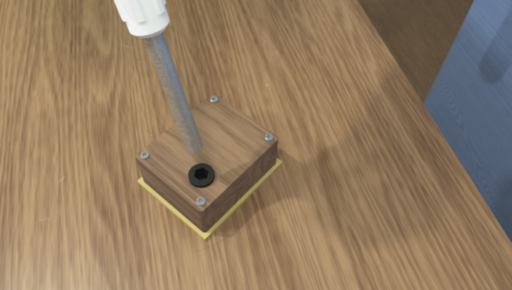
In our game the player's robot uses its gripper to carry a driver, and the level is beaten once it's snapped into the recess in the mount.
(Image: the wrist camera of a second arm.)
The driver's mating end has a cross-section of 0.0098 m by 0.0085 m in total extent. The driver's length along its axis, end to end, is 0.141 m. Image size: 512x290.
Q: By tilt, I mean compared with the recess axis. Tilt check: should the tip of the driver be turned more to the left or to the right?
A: left
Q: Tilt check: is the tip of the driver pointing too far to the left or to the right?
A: right
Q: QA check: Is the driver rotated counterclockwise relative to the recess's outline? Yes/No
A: Yes
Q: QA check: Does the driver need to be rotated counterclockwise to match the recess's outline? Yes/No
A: No
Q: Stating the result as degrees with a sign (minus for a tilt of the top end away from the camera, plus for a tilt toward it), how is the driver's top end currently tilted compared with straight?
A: -14.0°
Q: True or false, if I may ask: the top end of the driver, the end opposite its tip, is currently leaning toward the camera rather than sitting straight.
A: False
